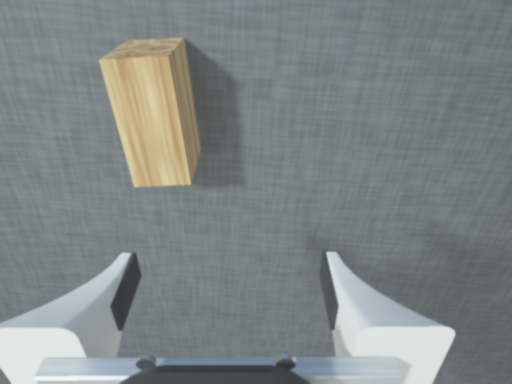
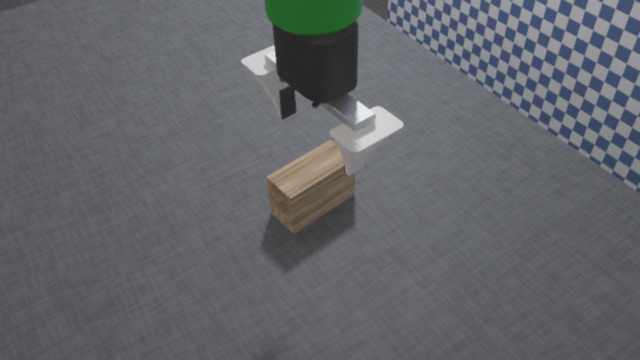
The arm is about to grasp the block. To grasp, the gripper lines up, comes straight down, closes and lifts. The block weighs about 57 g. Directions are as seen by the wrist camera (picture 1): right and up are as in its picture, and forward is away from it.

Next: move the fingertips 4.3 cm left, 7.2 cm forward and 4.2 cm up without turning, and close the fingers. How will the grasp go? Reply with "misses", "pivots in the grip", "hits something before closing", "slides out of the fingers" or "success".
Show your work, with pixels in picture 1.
Open fingertips: (105, 165) and (223, 165)
Their height above the table: 3.1 cm
Way in: clear.
The fingers overlap it by 1.2 cm from their tips.
Width at the pads: 3.1 cm
Once gripped, the pads press on it head-on.
Weight: about 57 g
Center of mass: (159, 112), 2.9 cm horizontally from the middle of where it's gripped
The pads can hold that.
Answer: success
